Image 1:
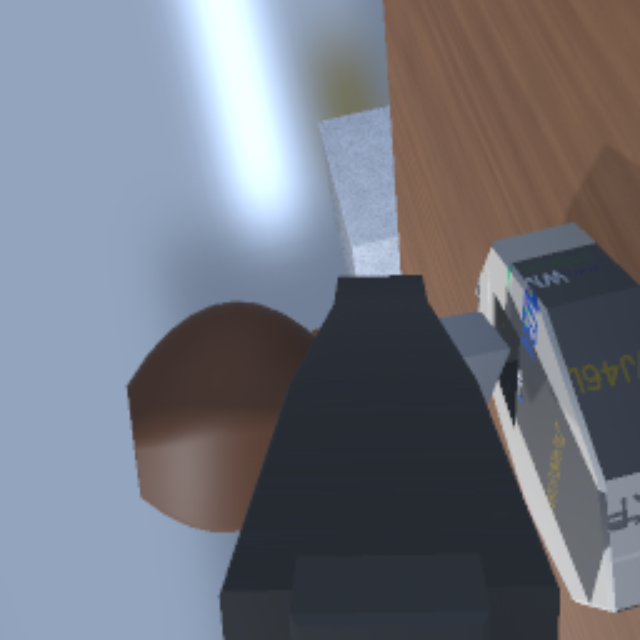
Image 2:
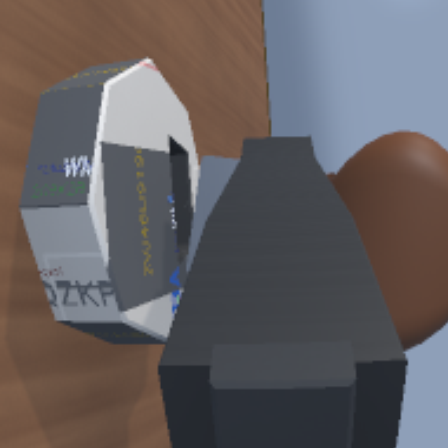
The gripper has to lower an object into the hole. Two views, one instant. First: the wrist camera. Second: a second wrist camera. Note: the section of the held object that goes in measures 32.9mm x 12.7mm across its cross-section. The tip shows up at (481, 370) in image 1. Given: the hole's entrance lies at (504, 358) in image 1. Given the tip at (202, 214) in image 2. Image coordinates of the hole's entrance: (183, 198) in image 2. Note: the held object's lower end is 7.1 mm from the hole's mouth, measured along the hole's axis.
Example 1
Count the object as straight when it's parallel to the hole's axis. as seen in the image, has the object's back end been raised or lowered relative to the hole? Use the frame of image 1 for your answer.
it's been raised.

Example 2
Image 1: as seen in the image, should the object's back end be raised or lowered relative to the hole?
it should be lowered.

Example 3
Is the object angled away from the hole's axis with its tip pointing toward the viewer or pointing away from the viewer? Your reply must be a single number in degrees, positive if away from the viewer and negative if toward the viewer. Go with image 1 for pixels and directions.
14

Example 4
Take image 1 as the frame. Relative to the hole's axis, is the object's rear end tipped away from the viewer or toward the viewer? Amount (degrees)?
14° toward

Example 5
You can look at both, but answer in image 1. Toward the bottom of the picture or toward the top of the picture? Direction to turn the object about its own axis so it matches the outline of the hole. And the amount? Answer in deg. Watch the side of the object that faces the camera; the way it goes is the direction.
2° up

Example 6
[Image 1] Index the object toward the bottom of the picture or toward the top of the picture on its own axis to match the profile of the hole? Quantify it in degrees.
2° up

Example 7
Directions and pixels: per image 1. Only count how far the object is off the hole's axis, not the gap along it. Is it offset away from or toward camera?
Toward
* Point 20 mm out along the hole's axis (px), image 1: (419, 379)
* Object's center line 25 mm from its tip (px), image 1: (372, 392)
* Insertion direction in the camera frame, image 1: [0.97, -0.22, 0.08]
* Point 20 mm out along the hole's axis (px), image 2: (249, 193)
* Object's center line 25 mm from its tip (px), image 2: (287, 228)
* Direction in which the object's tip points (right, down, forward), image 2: [-0.93, -0.07, 0.35]
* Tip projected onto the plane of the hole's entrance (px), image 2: (178, 216)
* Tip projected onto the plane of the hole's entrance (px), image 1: (512, 362)

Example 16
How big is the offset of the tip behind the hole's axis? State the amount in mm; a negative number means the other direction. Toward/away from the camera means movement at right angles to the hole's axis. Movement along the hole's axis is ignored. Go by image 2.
-4.5

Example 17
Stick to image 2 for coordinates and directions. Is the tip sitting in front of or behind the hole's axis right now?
In front
